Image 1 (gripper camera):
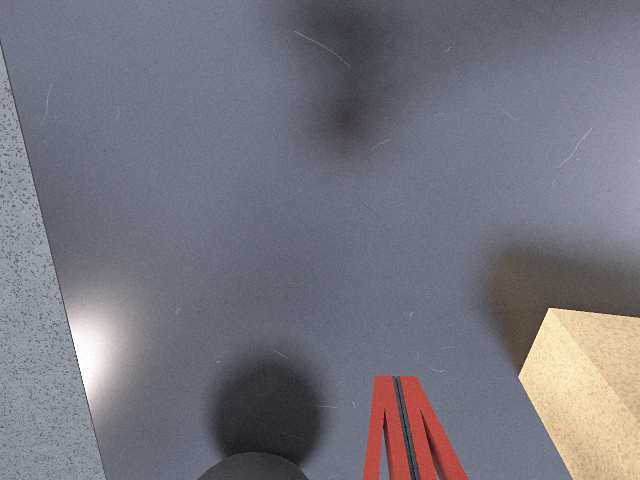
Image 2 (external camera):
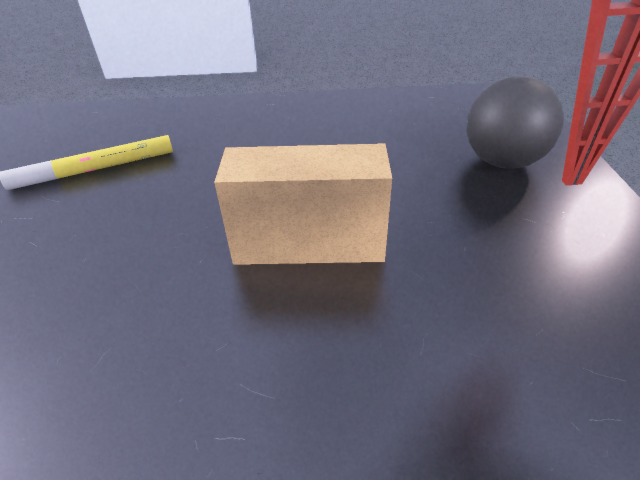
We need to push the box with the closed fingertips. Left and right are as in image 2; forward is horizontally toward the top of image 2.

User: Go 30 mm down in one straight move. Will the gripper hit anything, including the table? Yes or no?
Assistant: No
